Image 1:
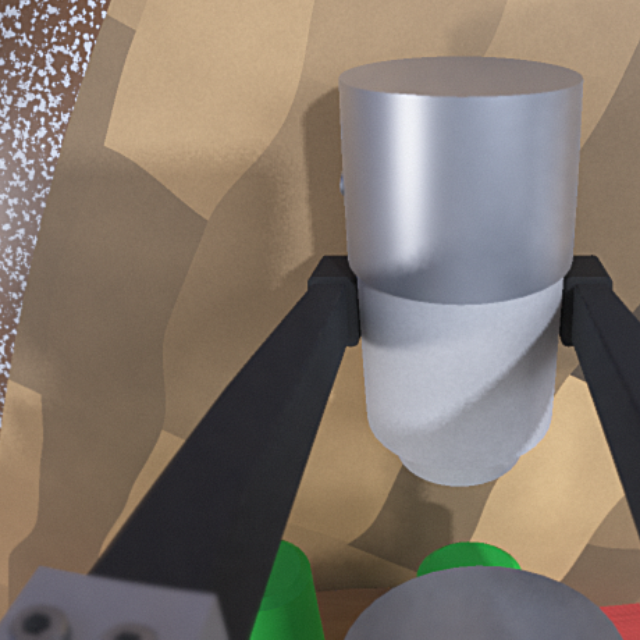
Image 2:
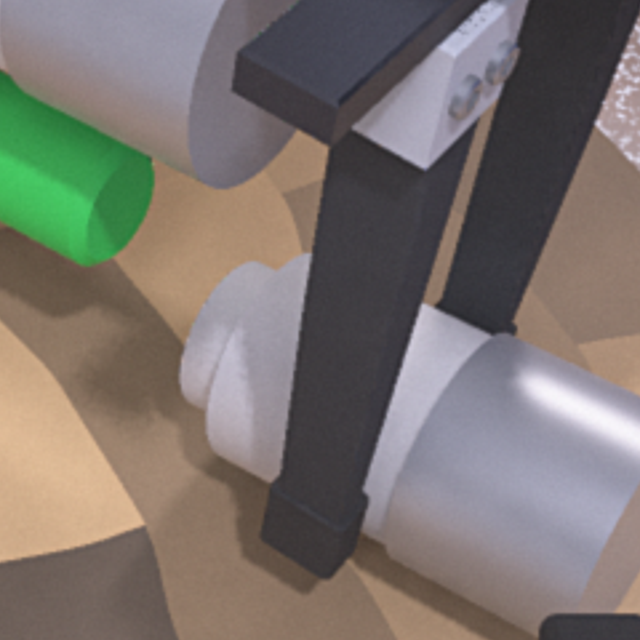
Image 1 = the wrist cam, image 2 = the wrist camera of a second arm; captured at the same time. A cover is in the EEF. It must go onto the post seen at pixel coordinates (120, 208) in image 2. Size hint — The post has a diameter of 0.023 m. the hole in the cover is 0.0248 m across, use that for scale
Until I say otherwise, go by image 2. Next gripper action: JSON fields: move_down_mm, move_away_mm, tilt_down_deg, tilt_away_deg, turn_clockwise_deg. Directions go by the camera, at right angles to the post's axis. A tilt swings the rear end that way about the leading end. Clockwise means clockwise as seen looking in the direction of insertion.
{"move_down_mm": -10.3, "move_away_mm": -15.5, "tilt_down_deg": 1, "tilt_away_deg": 2, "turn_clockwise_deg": 0}

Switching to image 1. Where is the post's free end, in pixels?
[470, 572]

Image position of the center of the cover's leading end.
[459, 445]

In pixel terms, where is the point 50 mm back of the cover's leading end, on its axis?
[460, 231]

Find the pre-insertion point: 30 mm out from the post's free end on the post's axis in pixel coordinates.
[471, 465]

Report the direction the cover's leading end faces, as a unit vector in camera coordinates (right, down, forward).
[0.00, 0.93, 0.37]

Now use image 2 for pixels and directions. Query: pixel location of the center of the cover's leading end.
[225, 333]

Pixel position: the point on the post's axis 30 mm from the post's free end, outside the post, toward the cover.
[267, 285]

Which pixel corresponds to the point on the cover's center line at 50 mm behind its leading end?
[474, 459]

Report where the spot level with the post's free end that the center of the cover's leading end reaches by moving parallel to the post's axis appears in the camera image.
[129, 281]

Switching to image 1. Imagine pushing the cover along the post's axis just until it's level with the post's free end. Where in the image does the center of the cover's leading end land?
[459, 514]
